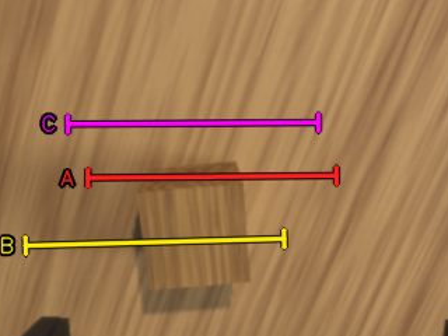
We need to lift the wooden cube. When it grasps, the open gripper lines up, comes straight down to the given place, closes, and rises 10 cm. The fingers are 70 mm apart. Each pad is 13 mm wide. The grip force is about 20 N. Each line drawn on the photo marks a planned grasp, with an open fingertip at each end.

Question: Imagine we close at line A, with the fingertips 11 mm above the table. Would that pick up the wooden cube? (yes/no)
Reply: yes
